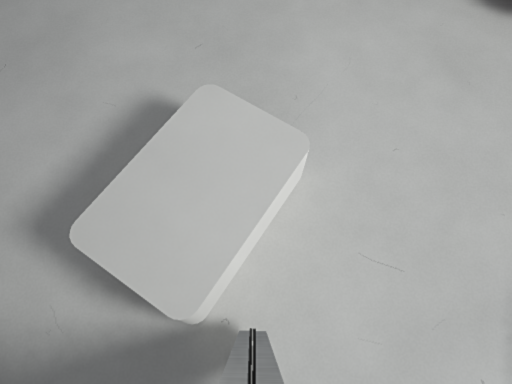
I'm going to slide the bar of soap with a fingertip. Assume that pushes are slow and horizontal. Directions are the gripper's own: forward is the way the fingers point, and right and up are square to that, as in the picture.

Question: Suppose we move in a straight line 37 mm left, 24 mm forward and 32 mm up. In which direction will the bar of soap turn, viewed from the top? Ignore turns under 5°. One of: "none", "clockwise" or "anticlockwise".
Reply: clockwise

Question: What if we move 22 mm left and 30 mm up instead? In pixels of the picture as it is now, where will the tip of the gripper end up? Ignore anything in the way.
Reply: (184, 258)

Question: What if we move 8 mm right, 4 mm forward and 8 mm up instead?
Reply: (276, 313)
